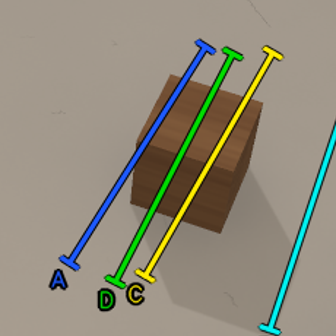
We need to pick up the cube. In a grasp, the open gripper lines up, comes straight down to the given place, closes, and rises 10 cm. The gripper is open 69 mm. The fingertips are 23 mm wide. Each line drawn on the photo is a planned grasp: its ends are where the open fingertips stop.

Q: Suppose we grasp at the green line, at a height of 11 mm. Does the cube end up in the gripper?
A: Yes
